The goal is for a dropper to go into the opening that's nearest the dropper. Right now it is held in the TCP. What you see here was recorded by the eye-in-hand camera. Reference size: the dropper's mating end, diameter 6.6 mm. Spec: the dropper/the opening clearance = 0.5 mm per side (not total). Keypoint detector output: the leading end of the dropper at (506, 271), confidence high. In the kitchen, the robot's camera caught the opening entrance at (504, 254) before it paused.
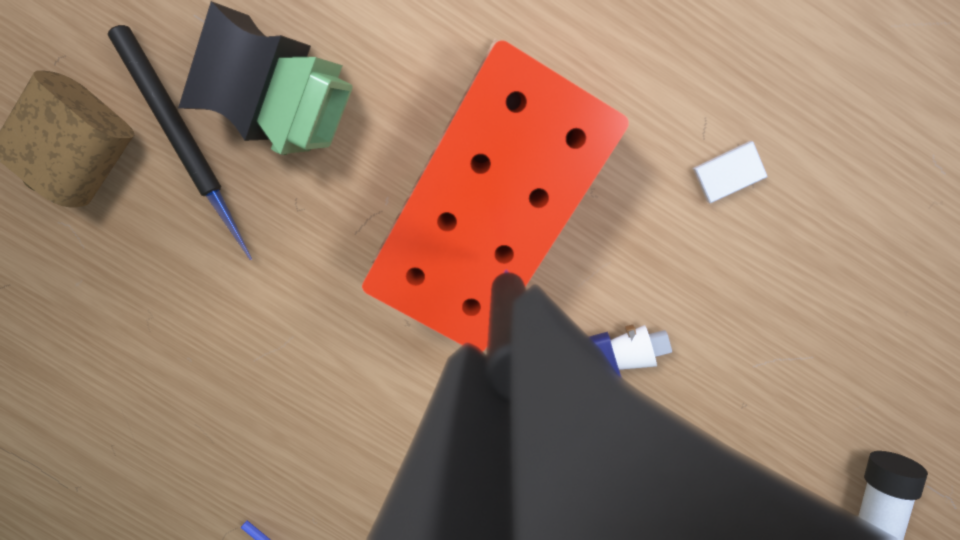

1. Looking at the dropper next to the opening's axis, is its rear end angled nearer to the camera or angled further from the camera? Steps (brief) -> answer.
If it were straight, the dropper would be seen about 17° from end-on
It's seen about 8° from end-on
Its rear end leans 17 - 8 = 9° nearer to the camera, so its tip points further from the camera
So: Nearer
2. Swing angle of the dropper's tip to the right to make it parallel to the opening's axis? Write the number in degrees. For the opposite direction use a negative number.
0
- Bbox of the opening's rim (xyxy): [494, 244, 513, 263]
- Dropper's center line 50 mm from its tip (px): (509, 298)
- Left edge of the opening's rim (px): (494, 255)
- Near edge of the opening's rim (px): (503, 244)
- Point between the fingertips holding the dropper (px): (523, 352)
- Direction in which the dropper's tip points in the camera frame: [0.04, -0.14, 0.99]
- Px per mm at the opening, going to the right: 2.6
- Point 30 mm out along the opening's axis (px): (506, 278)
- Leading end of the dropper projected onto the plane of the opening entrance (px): (504, 255)
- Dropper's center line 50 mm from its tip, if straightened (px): (512, 327)
